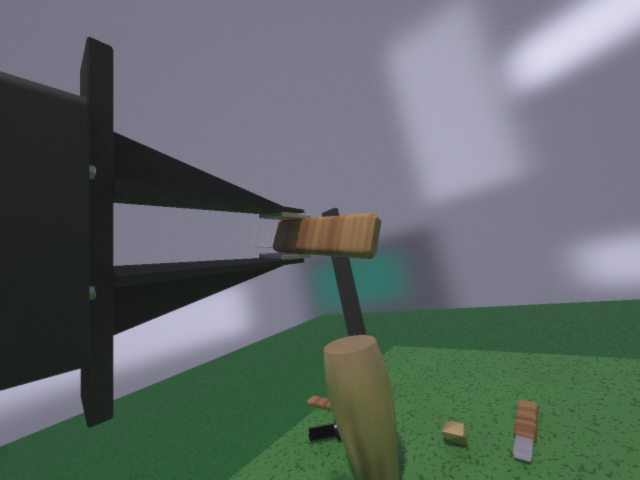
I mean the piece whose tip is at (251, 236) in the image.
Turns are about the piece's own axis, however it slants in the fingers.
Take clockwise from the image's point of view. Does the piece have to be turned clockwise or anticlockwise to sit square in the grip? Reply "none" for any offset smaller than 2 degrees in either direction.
anticlockwise
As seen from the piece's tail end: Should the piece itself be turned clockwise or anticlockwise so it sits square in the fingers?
anticlockwise
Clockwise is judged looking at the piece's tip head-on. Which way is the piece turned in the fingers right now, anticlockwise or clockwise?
anticlockwise
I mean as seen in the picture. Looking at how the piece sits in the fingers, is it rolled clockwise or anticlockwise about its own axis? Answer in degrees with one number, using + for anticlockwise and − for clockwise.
-16
